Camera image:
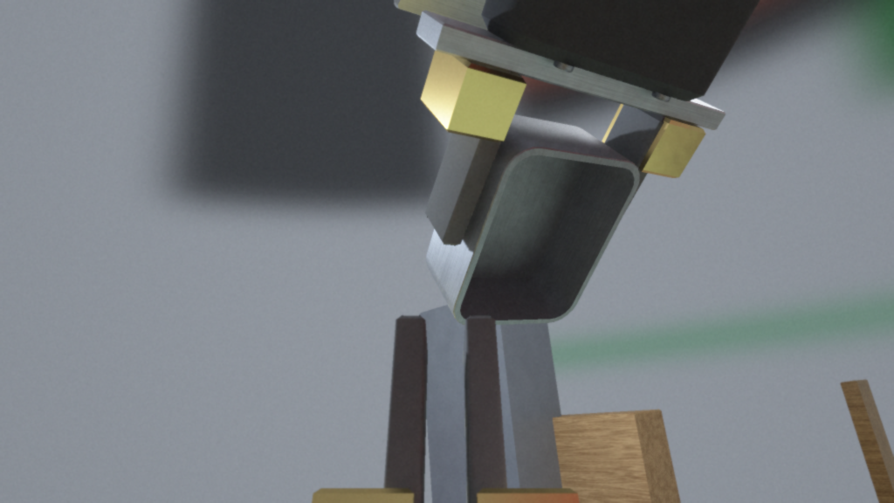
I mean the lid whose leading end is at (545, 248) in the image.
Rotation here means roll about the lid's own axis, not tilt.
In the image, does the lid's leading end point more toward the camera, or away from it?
Toward
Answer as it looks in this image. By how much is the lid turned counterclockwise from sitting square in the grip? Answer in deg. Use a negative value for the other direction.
2.1
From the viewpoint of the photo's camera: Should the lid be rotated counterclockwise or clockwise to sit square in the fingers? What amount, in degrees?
2.1° clockwise
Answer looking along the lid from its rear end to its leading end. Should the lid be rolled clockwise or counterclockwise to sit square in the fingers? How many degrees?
2.1° counterclockwise
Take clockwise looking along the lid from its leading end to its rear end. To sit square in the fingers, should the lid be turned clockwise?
Yes
